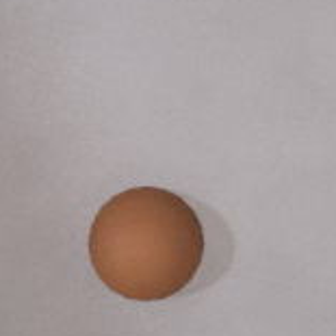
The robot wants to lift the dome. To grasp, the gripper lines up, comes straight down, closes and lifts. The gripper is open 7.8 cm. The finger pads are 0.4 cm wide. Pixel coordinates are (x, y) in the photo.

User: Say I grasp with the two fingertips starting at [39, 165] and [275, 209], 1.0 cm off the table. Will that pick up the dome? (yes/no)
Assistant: no
